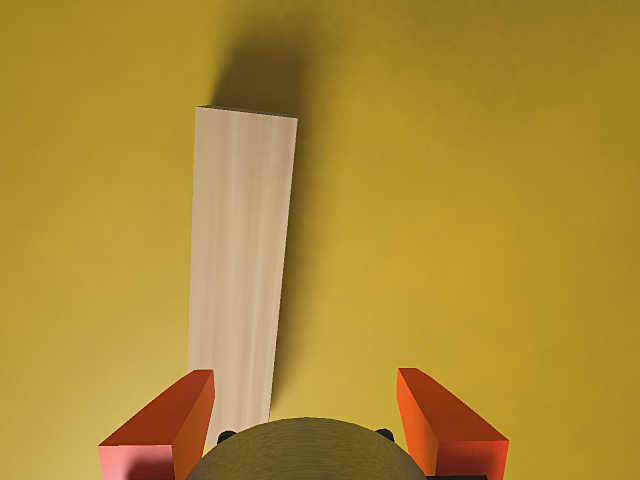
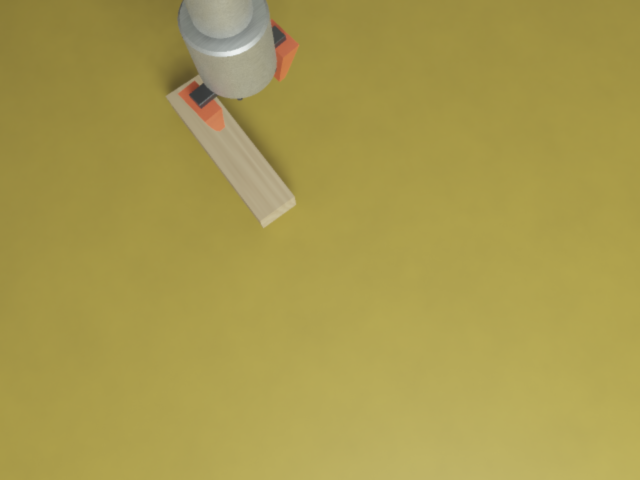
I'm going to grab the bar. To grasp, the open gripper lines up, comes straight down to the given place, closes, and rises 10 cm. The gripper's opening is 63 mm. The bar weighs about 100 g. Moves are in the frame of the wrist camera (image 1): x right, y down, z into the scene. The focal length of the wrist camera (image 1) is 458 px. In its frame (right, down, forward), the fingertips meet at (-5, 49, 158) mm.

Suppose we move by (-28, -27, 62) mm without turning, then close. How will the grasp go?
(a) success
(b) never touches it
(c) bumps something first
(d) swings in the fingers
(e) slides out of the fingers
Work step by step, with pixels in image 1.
Open fingertips: (184, 285) and (316, 285)
Their height above the table: 12 mm
Way in: clear.
The fingers overlap it by 14 mm from their tips.
Width at the pads: 41 mm
Once gripped, the pads press on it about 5° from head-on.
Weight: about 100 g
Center of mass: (239, 287), 1 mm horizontally from the middle of where it's gripped
The pads can hold that.
Answer: a
